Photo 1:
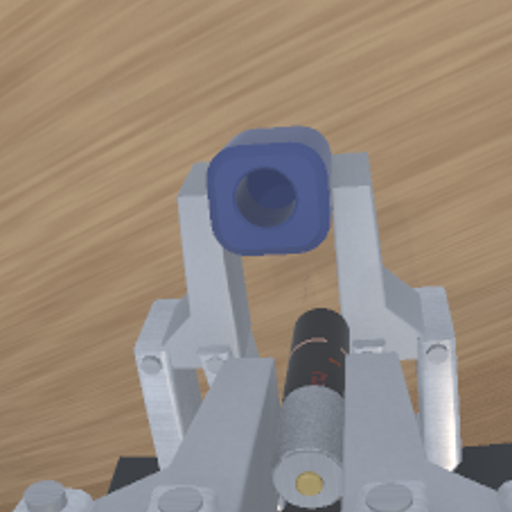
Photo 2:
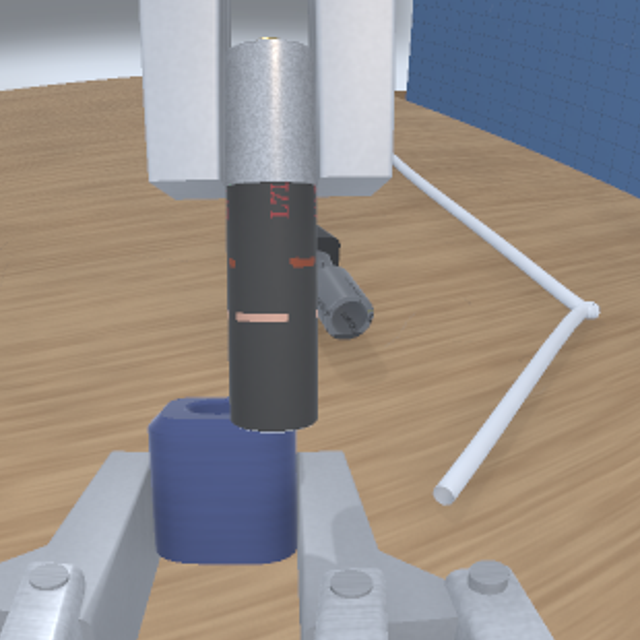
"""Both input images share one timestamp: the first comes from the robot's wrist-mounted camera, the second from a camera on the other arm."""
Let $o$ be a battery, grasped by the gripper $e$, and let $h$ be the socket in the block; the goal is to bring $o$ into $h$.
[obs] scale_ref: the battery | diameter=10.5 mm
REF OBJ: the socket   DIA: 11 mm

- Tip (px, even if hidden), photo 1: (321, 332)
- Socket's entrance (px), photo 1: (265, 199)
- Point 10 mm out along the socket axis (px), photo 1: (257, 213)
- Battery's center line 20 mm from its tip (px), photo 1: (317, 388)
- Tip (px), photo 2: (274, 421)
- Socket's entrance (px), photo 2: (222, 406)
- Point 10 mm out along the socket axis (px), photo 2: (220, 343)
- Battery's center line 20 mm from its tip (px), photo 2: (271, 252)
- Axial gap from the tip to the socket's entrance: 3.3 mm
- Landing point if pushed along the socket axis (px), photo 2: (274, 448)
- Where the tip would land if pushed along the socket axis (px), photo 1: (322, 325)
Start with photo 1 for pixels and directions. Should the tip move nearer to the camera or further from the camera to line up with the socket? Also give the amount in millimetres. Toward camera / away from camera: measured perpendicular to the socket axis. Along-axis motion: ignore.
Nearer, 21.3 mm
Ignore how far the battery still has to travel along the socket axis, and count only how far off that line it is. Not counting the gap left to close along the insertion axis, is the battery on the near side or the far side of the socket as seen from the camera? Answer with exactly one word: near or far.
far
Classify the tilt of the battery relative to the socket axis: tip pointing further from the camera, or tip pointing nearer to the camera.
Nearer
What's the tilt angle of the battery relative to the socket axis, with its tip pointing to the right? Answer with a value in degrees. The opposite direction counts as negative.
-1
